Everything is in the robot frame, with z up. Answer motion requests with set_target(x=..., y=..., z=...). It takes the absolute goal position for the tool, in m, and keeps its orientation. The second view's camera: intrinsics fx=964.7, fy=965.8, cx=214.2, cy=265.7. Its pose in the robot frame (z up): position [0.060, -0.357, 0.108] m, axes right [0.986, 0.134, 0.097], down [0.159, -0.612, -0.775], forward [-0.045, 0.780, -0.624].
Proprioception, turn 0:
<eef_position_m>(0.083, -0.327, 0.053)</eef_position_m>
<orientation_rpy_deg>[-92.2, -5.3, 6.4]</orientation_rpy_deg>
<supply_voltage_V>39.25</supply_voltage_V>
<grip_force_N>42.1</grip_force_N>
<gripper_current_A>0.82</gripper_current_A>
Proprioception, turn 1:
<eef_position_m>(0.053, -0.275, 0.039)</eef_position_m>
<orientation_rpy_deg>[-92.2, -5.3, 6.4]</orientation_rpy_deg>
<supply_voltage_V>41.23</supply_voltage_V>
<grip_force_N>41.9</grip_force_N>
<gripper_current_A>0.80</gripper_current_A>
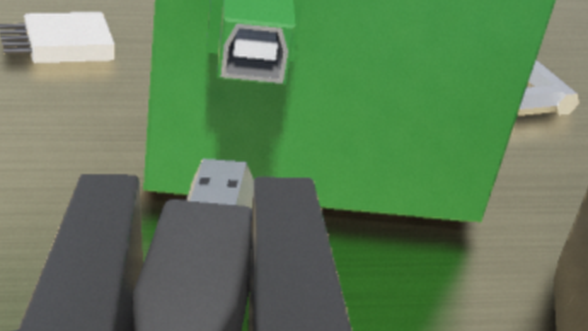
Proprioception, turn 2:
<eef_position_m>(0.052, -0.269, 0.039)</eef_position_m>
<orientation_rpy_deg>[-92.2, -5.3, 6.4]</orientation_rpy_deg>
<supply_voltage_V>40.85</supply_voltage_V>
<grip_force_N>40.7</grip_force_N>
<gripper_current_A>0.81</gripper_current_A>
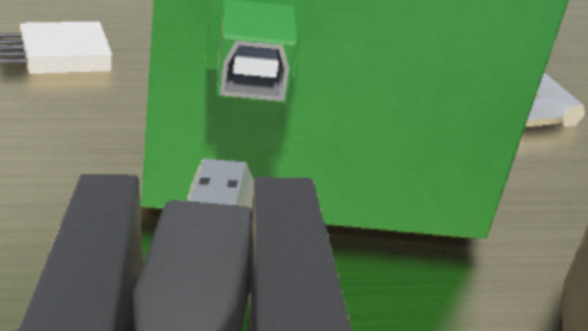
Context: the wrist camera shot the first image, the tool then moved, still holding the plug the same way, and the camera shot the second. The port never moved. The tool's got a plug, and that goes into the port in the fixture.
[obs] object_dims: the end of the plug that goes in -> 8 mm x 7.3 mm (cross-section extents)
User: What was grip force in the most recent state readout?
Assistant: 40.7 N
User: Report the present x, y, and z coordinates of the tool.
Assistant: (0.052, -0.269, 0.039)
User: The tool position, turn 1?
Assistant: (0.053, -0.275, 0.039)
